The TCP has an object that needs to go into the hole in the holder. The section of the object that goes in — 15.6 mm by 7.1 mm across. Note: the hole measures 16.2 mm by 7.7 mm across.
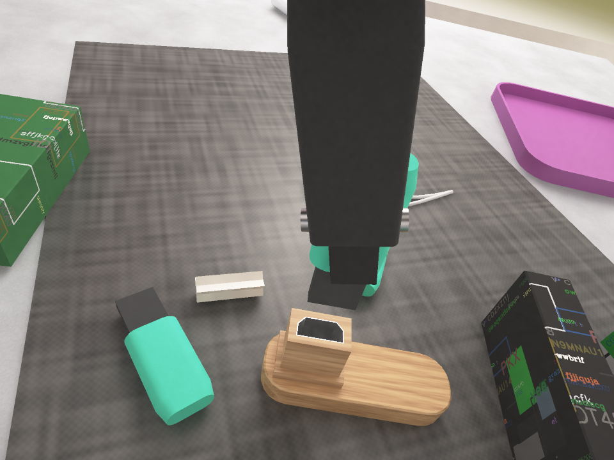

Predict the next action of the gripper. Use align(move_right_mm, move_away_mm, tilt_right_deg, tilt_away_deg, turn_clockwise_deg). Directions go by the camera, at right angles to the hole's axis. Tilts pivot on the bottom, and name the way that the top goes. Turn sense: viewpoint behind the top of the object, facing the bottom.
align(0.1, 0.1, 1, 0, 0)
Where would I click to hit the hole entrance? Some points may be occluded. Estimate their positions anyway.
[320, 329]
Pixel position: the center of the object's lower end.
[331, 297]
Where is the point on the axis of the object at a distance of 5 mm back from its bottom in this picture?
[335, 288]
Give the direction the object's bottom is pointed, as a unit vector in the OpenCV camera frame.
[-0.17, 0.71, 0.68]
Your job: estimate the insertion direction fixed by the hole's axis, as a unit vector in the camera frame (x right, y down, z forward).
[-0.18, 0.71, 0.68]
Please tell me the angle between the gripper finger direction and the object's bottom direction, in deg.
14
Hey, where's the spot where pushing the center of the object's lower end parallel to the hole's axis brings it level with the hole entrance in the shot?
[320, 329]
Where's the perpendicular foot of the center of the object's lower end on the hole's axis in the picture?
[332, 297]
